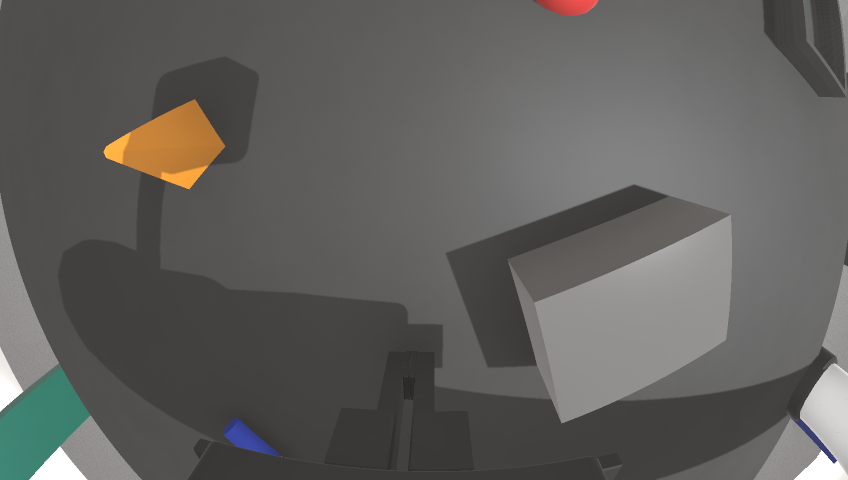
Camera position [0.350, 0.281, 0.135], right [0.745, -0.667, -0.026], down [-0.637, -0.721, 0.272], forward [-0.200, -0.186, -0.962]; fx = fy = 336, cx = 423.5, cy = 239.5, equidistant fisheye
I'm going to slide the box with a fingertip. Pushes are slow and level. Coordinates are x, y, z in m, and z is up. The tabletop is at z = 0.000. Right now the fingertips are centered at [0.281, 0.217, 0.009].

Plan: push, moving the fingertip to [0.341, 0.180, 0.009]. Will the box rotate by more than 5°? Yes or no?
Yes

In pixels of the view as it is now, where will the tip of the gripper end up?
[561, 335]

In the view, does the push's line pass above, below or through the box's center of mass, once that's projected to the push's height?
Below it

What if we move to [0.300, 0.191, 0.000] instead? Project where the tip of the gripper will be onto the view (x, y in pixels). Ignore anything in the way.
[476, 360]
